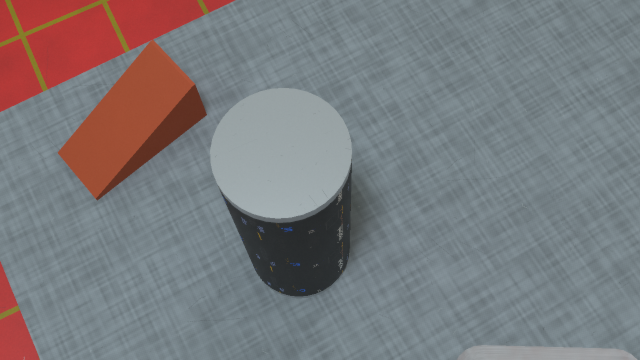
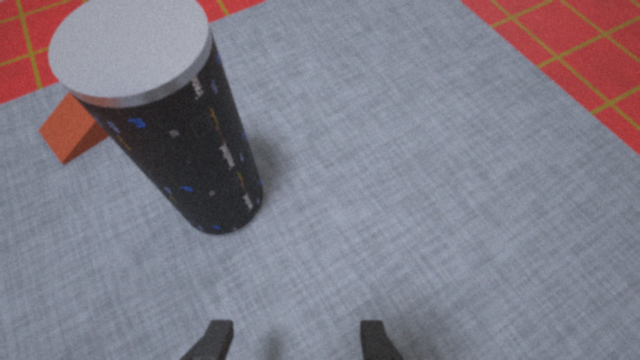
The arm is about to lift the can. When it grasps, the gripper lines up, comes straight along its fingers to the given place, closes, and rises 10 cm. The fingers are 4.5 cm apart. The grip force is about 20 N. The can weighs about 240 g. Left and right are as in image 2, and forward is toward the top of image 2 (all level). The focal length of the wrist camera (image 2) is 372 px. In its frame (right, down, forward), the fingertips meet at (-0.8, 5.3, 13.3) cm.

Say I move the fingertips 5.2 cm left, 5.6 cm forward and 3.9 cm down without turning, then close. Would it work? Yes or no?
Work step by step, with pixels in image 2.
Open fingertips: (162, 221) and (248, 221)
Their height above the table: 4.2 cm
Way in: clear.
Between the pads: nothing. They close 0.5 cm to the side of it.
Answer: No

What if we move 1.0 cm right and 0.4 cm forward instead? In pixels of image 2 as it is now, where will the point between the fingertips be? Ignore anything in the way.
(324, 317)

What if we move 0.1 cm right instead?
(299, 328)

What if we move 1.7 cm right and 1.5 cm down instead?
(343, 332)

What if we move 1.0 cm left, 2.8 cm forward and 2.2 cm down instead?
(279, 266)

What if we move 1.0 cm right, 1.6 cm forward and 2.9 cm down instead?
(324, 296)

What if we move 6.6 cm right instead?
(481, 328)

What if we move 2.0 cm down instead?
(300, 333)
